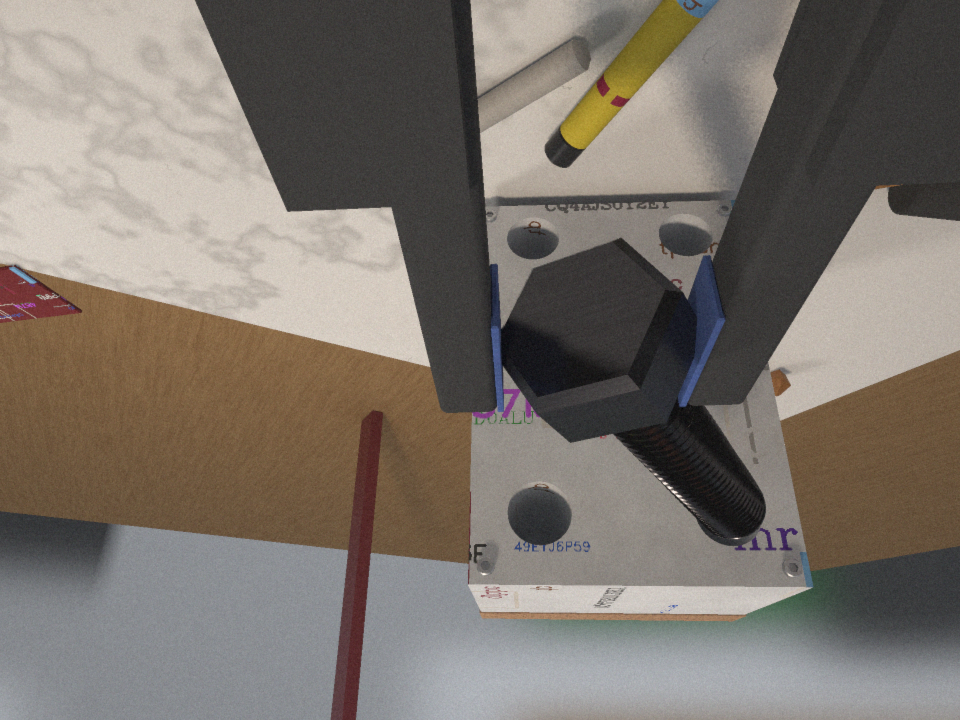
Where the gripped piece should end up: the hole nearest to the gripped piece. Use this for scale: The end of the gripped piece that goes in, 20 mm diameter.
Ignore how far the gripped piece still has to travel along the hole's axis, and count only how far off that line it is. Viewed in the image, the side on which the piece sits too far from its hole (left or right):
Left
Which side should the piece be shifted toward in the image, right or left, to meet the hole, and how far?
Right, 3 mm
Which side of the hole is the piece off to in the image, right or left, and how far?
Left, 3 mm
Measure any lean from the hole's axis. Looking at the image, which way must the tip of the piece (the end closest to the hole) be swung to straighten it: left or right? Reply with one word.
left
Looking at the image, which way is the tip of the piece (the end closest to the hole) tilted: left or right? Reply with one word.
right
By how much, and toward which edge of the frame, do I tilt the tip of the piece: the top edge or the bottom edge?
4° toward the top edge
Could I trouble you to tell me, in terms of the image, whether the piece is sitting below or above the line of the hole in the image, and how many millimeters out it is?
Below, 2 mm
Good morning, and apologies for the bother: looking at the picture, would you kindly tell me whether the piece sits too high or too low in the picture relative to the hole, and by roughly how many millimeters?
Too low, by 2 mm
